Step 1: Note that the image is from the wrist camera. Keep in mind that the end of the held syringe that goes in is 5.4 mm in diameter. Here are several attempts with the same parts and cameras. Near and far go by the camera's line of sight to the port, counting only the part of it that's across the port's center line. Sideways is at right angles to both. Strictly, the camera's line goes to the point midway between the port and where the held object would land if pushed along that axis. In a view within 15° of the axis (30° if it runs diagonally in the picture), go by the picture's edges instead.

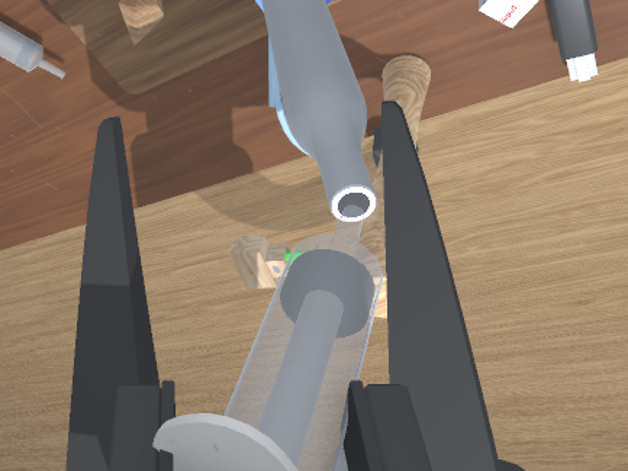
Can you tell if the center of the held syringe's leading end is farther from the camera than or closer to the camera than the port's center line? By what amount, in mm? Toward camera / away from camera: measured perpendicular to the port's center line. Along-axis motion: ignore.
Closer, 4 mm
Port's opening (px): (353, 204)
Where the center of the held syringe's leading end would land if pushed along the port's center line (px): (346, 190)

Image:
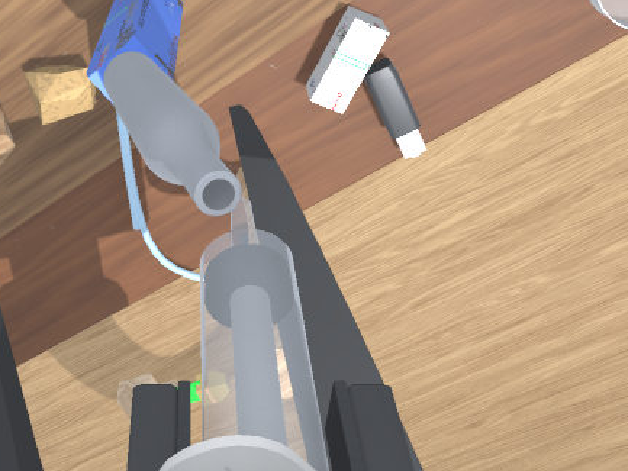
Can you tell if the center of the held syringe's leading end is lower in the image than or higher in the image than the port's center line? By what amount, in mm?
Lower, 2 mm
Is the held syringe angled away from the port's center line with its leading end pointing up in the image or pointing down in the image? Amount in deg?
Up, 15.7°
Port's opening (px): (218, 194)
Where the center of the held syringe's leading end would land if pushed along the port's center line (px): (237, 201)

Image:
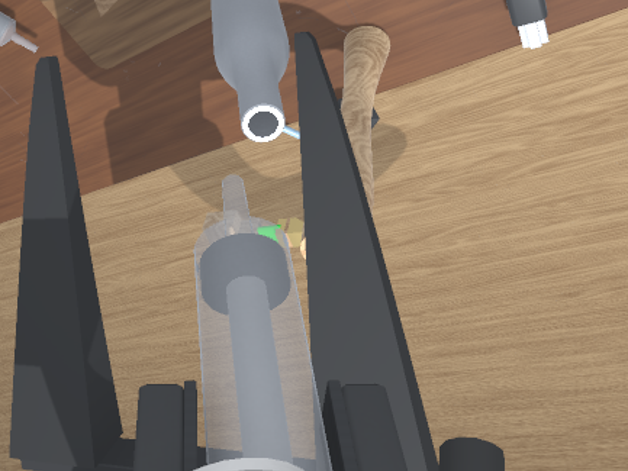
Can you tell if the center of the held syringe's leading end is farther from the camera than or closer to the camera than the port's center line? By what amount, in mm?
Closer, 2 mm
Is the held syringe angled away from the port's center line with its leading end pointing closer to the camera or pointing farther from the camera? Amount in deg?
Closer, 7.0°
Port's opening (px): (263, 124)
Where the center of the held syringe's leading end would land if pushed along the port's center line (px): (227, 123)

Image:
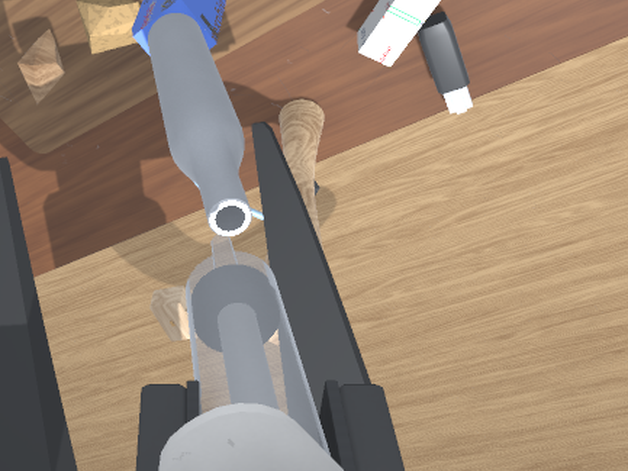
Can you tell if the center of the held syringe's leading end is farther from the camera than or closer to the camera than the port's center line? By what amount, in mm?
Closer, 1 mm
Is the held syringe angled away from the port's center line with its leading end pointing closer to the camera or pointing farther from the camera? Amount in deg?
Farther, 5.4°
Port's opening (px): (230, 218)
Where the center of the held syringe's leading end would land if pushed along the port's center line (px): (214, 218)
